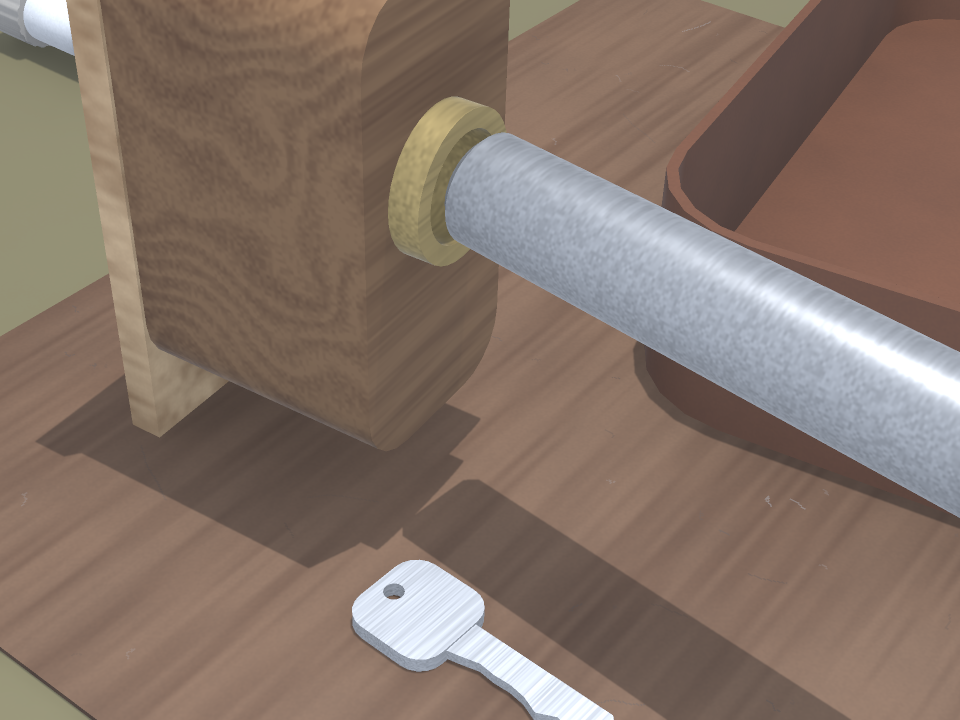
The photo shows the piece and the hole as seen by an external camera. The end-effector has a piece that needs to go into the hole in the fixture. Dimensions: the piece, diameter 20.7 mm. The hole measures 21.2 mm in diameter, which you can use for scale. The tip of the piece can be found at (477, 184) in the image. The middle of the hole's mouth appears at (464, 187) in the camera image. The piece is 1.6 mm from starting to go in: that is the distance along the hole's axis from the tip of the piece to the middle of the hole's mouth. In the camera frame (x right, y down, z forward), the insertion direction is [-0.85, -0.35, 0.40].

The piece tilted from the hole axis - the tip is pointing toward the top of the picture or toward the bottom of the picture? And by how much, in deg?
6° up
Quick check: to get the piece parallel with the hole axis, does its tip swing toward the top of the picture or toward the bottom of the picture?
down
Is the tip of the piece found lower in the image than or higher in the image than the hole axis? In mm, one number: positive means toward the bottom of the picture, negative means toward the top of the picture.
-1.2
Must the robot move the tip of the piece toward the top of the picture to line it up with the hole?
no
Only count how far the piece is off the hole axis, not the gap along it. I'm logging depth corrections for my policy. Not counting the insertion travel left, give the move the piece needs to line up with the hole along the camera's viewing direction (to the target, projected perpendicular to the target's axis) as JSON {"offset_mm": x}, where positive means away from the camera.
{"offset_mm": -1.2}
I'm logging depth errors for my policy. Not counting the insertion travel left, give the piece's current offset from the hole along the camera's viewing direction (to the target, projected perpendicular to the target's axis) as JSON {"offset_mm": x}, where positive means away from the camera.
{"offset_mm": 1.2}
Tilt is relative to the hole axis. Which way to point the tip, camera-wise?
Toward the camera.
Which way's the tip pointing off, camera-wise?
Away from the camera.
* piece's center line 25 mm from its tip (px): (589, 242)
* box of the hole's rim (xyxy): [430, 128, 496, 245]
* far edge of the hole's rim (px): (489, 196)
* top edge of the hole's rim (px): (484, 129)
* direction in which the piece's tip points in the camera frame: [-0.74, -0.44, 0.51]
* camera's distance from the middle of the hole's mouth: 25.8 cm
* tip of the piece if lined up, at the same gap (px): (472, 190)
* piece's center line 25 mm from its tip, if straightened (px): (604, 229)
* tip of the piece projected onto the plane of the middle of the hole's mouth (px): (469, 181)
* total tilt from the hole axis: 10°
